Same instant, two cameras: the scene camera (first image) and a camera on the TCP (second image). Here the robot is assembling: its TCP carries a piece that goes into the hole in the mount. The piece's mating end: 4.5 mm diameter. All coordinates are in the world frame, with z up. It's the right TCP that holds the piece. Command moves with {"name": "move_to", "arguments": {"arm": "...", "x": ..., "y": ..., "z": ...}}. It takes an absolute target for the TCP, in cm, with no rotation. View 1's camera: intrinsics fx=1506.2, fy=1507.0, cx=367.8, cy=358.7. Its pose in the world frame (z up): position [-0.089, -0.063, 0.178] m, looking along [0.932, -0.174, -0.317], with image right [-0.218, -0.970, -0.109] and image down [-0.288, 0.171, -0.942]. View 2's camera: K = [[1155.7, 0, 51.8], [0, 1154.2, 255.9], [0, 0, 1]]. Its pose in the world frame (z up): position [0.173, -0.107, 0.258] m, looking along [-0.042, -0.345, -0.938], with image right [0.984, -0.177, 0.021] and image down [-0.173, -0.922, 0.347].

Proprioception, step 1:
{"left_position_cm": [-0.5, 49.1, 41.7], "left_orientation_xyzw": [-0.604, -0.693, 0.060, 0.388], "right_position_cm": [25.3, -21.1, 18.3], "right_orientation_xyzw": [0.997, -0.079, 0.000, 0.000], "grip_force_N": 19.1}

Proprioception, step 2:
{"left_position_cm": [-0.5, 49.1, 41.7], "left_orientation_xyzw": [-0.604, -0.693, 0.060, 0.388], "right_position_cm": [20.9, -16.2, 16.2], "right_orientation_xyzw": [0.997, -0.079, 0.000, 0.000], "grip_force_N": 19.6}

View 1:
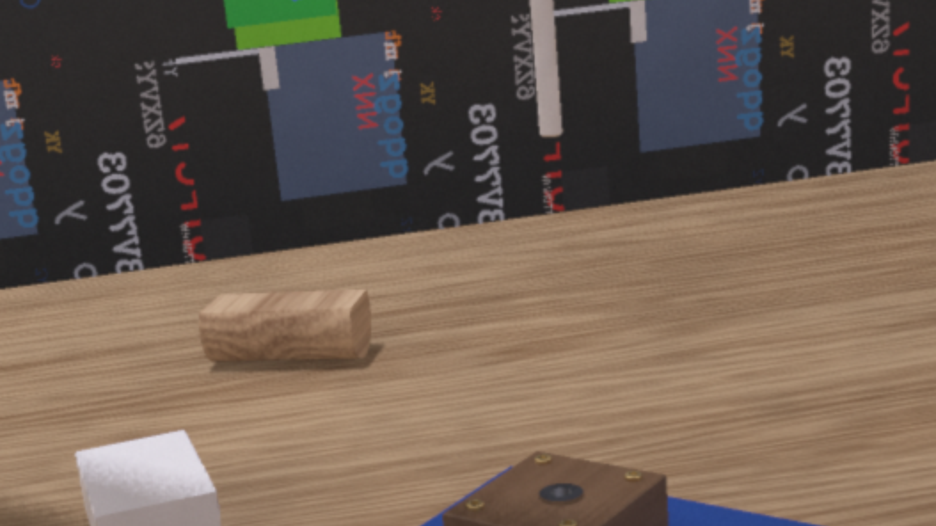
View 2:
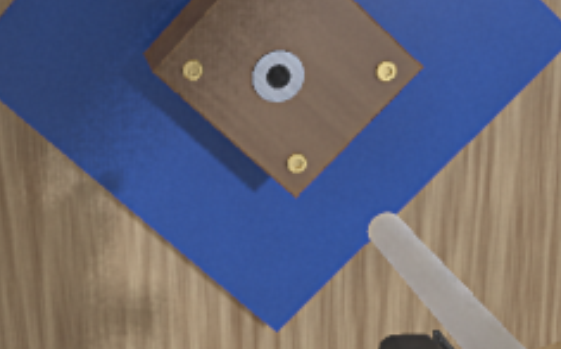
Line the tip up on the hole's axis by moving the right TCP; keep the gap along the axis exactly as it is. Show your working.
Now at [20.9, -16.2, 16.2]
Move by [0.3, 0.3, 0.0]
x: 20.9 + 0.3 = 21.2
y: -16.2 + 0.3 = -15.9
z: 16.2 + 0.0 = 16.2
Answer: {"name": "move_to", "arguments": {"arm": "right", "x": 21.2, "y": -15.9, "z": 16.2}}
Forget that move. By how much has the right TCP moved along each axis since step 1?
[-4.4, 4.9, -2.1]
